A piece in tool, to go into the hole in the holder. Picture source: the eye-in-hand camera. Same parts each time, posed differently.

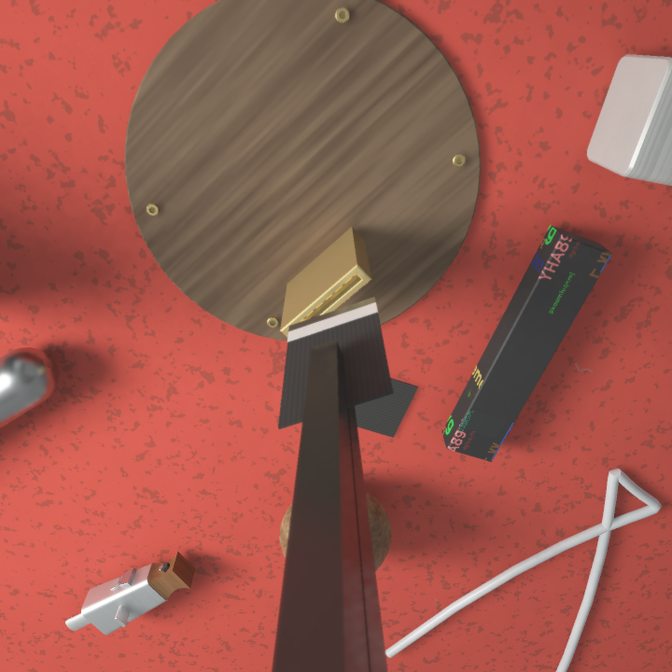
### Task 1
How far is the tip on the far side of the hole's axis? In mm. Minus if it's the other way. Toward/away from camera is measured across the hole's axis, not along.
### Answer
-2
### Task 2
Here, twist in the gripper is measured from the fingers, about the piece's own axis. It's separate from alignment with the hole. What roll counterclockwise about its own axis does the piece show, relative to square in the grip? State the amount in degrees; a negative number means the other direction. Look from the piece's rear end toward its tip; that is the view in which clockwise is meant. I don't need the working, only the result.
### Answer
0

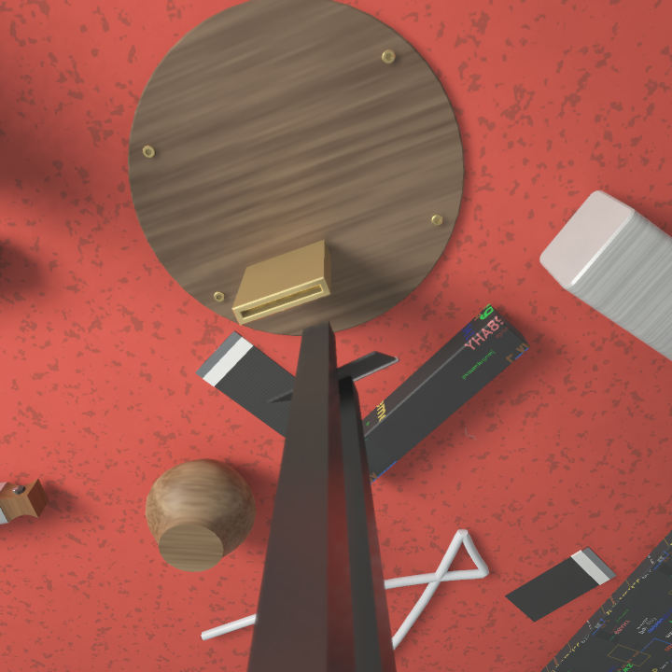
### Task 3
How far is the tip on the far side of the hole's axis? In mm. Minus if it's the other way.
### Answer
13
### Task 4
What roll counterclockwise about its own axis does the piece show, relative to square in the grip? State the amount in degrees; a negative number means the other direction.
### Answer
8

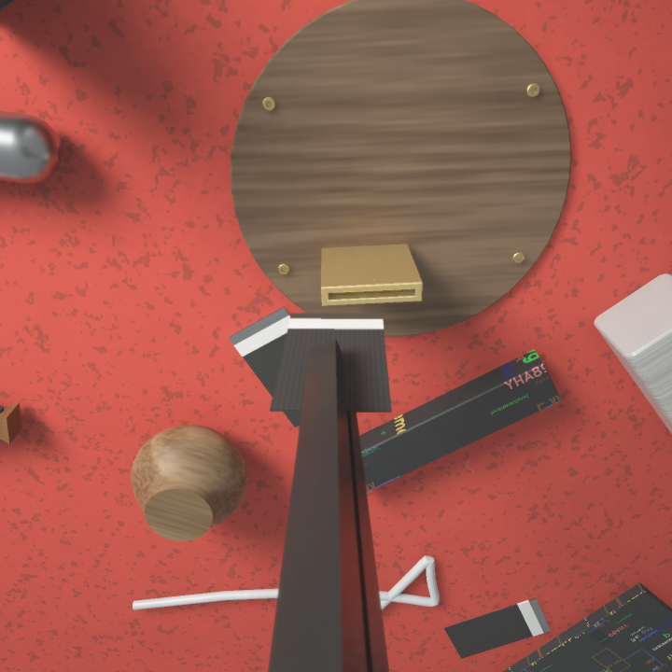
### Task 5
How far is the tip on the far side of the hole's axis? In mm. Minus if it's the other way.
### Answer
-2
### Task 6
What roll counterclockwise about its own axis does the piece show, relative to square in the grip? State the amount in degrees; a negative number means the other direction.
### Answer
-20

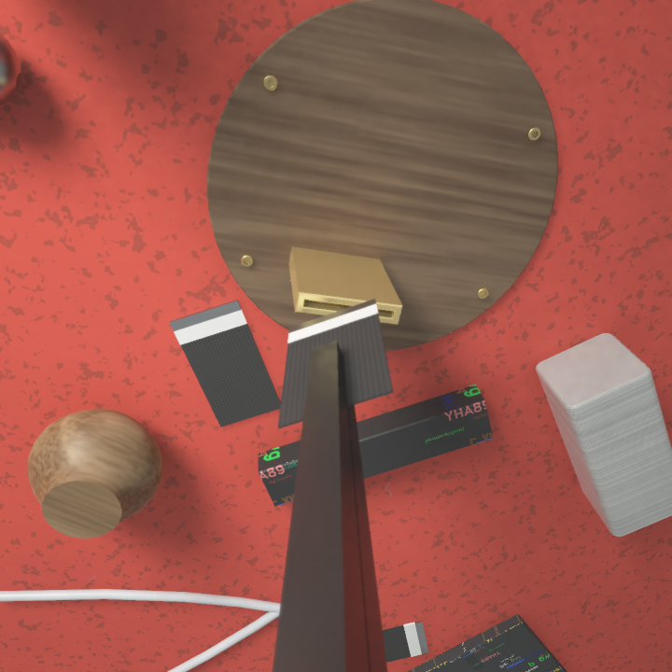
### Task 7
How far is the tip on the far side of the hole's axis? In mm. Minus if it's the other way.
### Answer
-3
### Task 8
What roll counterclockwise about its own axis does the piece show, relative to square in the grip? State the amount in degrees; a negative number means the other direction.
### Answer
0

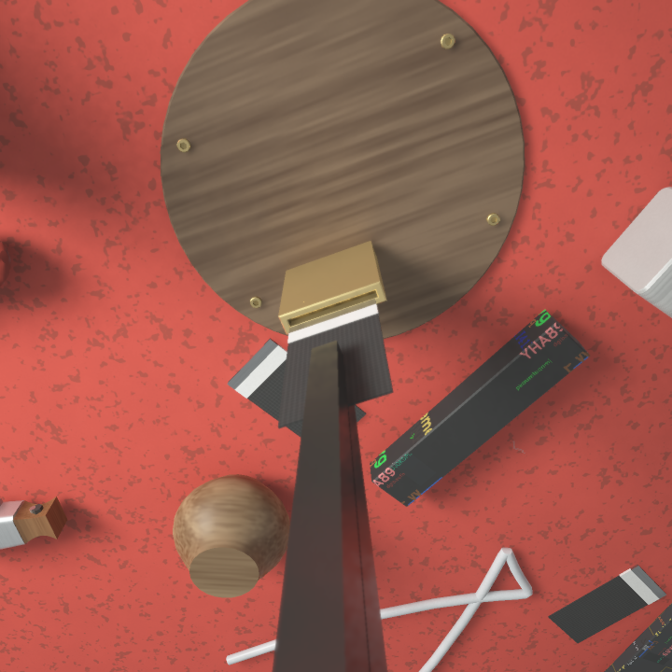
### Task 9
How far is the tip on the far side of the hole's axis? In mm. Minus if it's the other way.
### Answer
0
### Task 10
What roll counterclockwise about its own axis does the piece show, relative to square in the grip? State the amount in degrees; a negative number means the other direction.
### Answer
0
